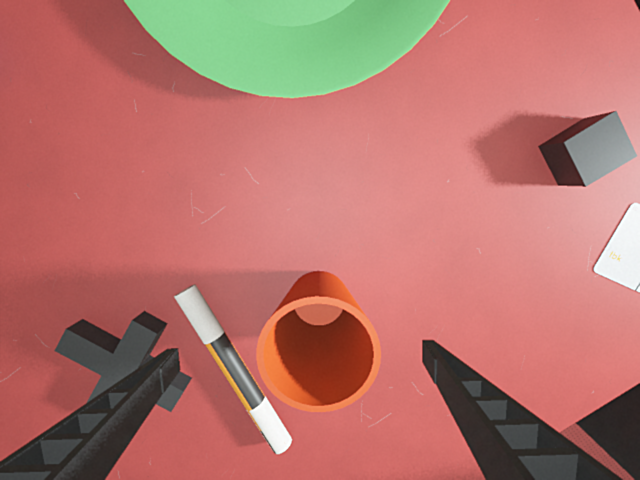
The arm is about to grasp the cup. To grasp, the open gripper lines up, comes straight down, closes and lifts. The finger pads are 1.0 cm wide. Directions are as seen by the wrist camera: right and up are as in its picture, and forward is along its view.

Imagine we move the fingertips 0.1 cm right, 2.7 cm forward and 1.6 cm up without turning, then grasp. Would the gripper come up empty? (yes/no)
yes
